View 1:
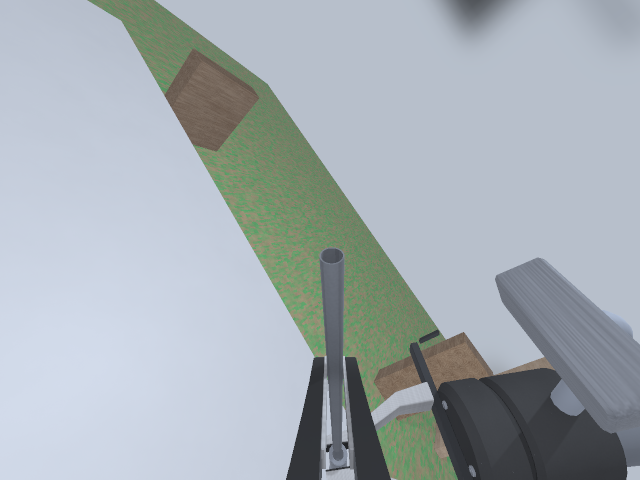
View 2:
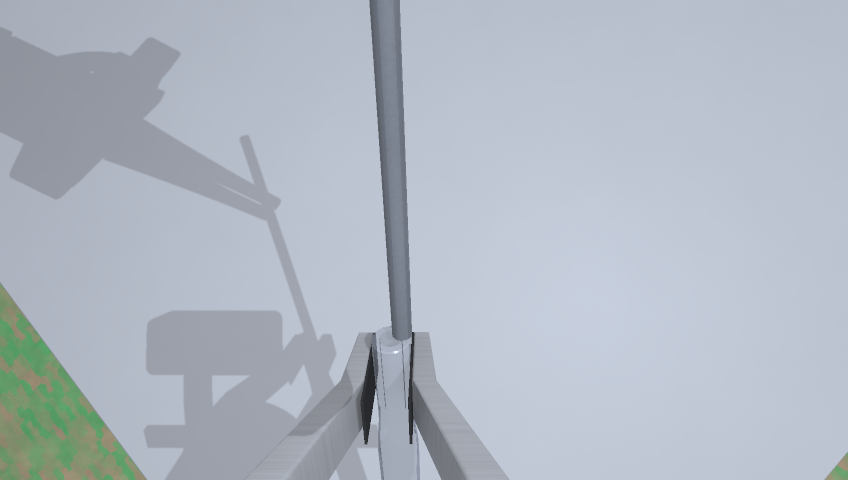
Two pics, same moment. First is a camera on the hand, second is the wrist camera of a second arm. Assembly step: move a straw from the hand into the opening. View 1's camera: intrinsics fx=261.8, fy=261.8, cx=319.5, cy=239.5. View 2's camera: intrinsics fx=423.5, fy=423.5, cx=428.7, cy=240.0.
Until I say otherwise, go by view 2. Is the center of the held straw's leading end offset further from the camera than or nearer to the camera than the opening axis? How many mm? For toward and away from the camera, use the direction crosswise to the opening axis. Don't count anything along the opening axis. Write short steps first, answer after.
Tip at (402, 333), opening at (390, 338)
Gap along the axis ≈ 1.9 mm
Pushed straight in, it lands at (402, 338)
Its miss has a component of 0.9 px nearer to the camera
Scale that way ≈ 2.38 px/mm
Offset = 0.9 / 2.38 = 0.4 mm
So: 0.4 mm nearer
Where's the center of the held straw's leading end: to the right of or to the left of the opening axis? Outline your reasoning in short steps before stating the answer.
Tip at (402, 333), opening at (390, 338)
Gap along the axis ≈ 1.9 mm
Pushed straight in, it lands at (402, 338)
Its miss has a component of 11.5 px to the right
Scale that way ≈ 3.4 px/mm
Offset = 11.5 / 3.4 = 3.4 mm
So: right
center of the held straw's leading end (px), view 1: (337, 446)
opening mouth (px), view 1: (338, 453)
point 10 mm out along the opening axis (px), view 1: (337, 449)
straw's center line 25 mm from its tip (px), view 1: (336, 434)
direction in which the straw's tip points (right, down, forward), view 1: [0.05, 0.77, 0.64]
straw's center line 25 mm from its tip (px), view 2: (398, 262)
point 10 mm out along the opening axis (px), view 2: (389, 312)
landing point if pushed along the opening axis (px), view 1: (337, 447)
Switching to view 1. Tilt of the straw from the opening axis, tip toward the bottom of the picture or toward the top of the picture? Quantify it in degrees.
0 degrees
